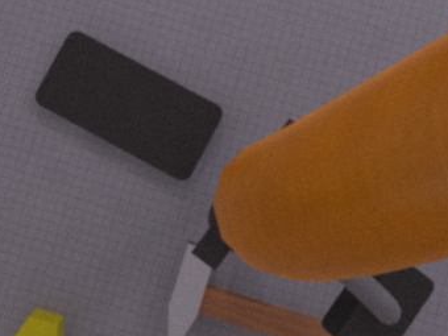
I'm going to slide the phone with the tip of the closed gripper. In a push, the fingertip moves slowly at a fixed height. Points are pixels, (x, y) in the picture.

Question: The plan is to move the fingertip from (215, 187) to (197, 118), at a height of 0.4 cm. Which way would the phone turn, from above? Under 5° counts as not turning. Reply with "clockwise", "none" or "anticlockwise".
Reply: anticlockwise
